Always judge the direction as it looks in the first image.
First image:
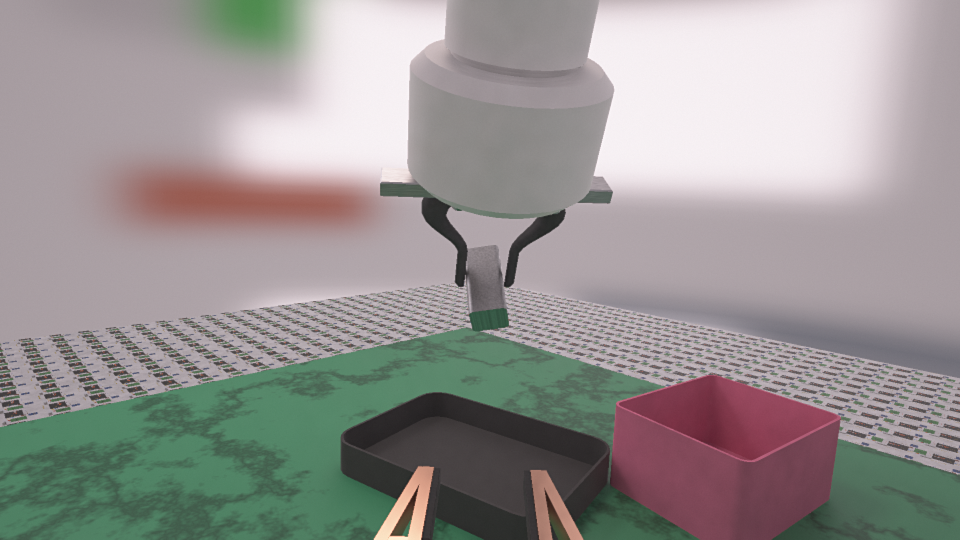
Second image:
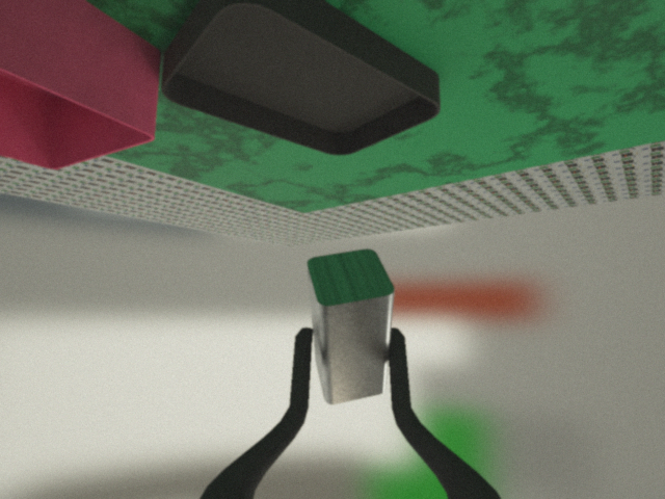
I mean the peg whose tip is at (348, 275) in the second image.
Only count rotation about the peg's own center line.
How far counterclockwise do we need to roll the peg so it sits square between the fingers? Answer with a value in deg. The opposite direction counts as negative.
-14

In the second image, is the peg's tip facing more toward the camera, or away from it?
Toward

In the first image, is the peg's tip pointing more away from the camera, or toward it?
Toward

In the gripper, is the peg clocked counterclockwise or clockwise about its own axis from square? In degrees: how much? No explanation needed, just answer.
Counterclockwise, 14 degrees
